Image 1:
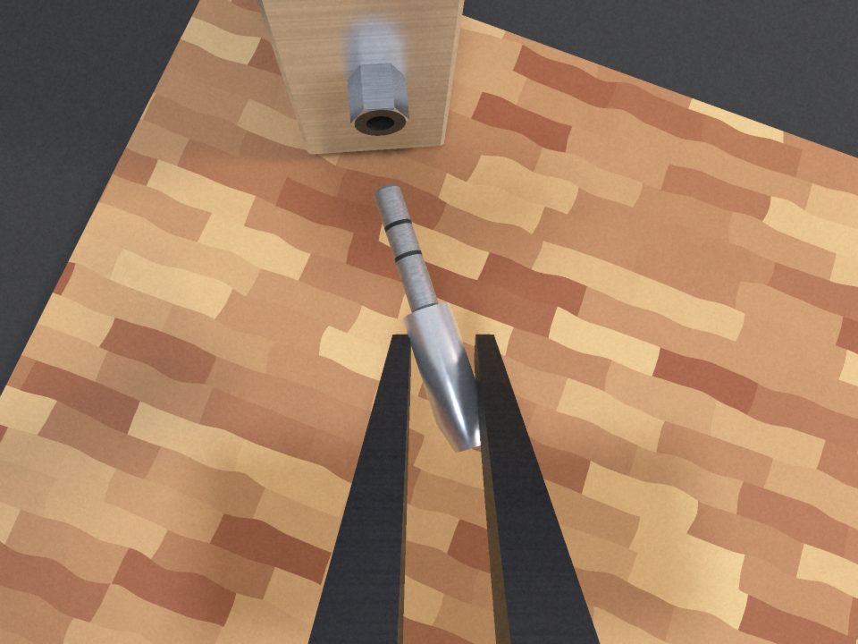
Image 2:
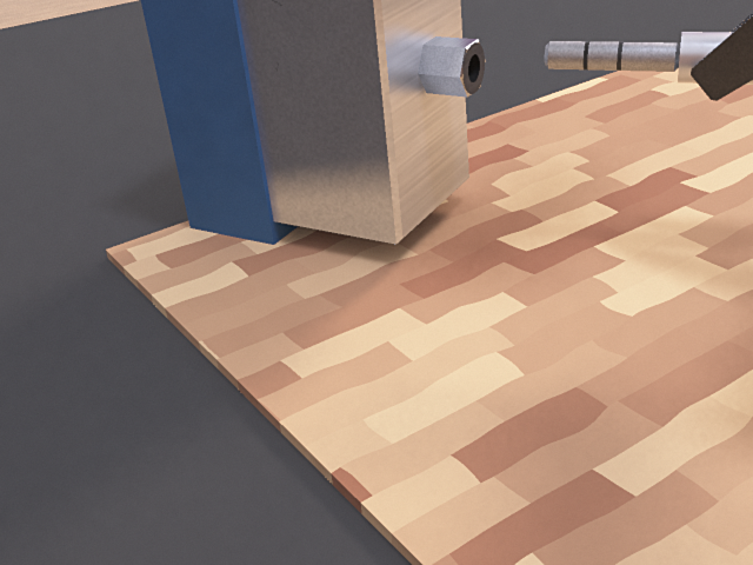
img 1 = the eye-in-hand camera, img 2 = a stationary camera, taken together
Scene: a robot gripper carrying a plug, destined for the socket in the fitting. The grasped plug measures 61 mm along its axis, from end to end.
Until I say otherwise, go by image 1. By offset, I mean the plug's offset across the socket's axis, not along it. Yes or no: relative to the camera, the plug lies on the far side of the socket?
No
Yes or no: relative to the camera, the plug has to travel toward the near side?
No
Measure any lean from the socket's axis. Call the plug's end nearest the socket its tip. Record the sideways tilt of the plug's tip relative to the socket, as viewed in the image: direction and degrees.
Left, 12.9°
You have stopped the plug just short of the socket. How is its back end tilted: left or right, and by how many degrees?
Right, 12.9°
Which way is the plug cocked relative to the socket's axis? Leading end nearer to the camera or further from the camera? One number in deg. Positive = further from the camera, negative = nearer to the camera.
-1.2
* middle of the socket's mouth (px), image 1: (380, 123)
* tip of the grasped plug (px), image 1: (385, 188)
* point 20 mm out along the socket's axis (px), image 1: (386, 201)
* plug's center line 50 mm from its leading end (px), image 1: (454, 397)
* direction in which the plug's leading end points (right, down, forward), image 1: [-0.31, -0.94, 0.14]
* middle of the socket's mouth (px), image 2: (474, 68)
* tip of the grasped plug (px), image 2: (545, 55)
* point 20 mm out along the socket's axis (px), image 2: (551, 74)
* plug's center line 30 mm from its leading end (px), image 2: (679, 57)
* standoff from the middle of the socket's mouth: 1.87 cm
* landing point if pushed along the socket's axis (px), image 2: (473, 49)
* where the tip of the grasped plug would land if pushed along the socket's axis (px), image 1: (379, 113)
